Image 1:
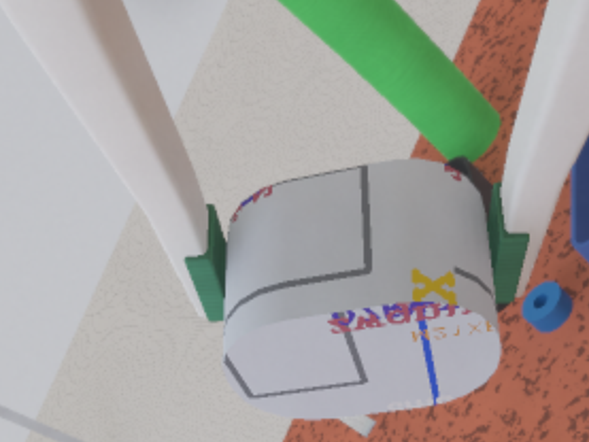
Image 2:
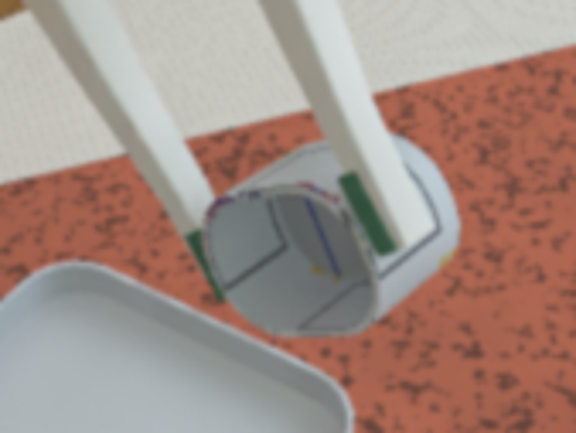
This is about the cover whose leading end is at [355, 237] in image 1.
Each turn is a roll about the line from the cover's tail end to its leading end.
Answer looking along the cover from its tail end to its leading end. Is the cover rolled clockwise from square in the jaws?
no
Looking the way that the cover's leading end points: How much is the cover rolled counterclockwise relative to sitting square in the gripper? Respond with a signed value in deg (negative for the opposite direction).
8.3
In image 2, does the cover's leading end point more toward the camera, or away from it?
toward
